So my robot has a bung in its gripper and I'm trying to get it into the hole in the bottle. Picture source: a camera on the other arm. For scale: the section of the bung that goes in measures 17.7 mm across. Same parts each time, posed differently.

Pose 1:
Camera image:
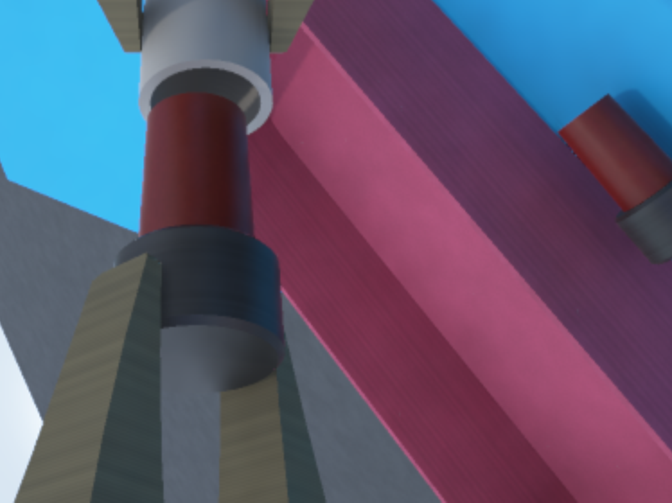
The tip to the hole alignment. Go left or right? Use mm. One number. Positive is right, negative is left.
1.5
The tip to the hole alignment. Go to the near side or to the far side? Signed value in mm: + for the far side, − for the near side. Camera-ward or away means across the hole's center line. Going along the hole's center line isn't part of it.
-1.4
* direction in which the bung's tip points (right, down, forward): [-0.01, -0.76, 0.65]

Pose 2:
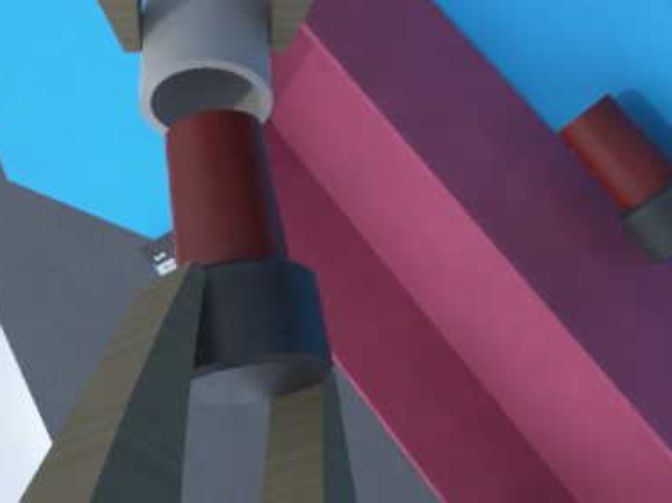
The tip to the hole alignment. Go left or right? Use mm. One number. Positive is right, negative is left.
-1.3
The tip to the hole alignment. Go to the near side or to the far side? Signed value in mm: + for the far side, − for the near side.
-3.3
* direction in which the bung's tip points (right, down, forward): [-0.13, -0.85, 0.52]

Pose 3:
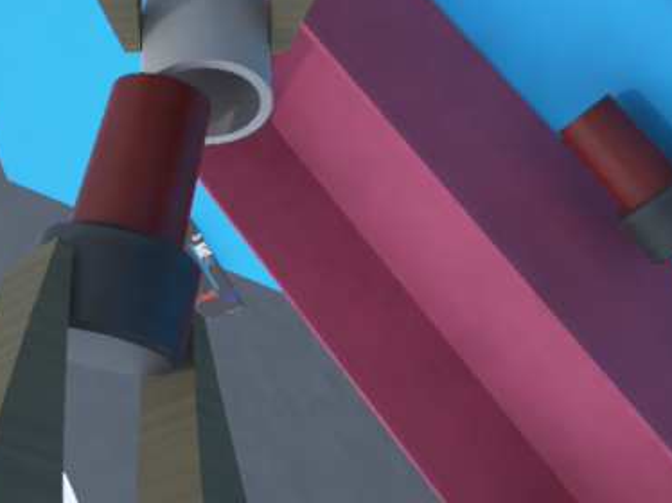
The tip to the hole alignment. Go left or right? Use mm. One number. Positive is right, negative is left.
7.3
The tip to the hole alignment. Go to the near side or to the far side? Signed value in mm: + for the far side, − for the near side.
4.1
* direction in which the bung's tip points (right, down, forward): [0.20, -0.85, 0.49]

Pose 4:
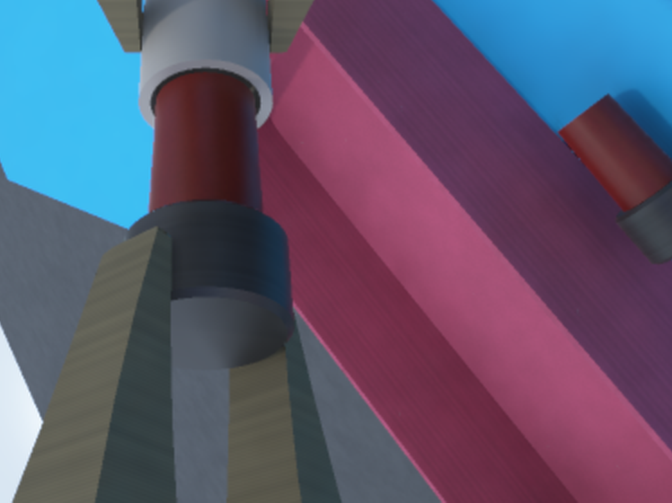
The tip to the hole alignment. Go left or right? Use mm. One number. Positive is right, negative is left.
0.0
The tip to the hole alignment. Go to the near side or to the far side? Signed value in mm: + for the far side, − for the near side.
0.0
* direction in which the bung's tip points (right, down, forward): [0.00, -0.75, 0.66]

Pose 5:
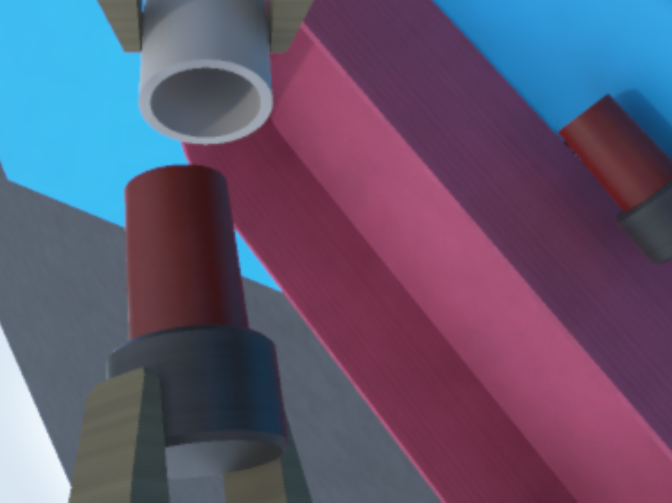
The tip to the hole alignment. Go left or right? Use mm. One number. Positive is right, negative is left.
4.7
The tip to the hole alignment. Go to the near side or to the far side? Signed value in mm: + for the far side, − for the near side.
-3.6
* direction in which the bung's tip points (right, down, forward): [-0.10, -0.83, 0.55]

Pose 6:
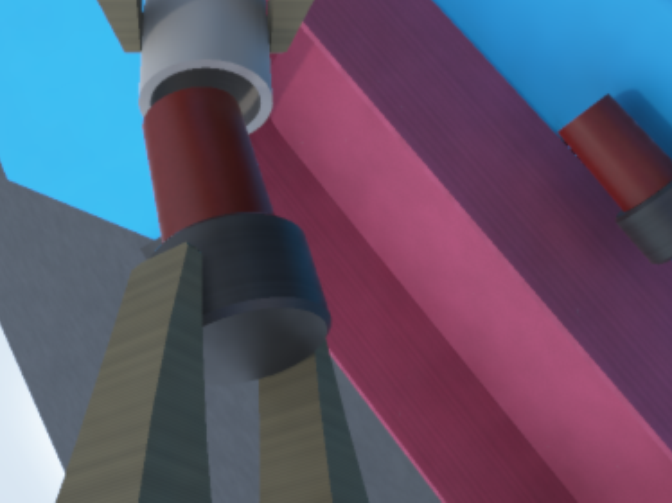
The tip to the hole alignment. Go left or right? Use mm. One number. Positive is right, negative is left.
2.4
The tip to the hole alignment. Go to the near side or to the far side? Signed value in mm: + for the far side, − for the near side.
-1.3
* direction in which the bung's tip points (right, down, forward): [-0.20, -0.74, 0.64]

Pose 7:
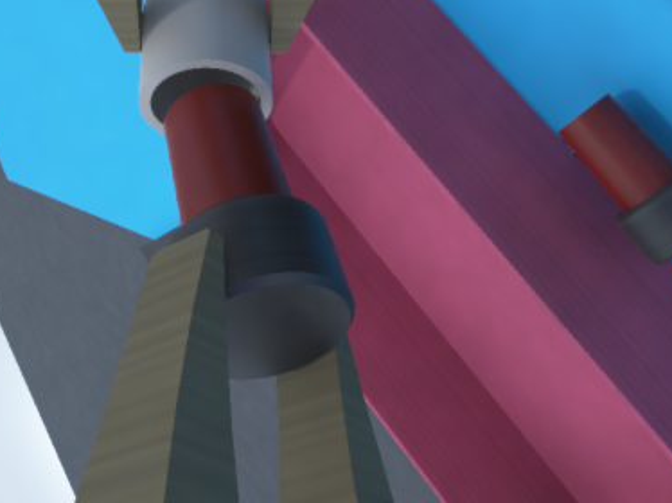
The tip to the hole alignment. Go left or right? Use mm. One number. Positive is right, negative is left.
-1.2
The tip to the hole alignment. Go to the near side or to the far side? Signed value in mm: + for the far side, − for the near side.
-1.3
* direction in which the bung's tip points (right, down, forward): [-0.18, -0.66, 0.73]
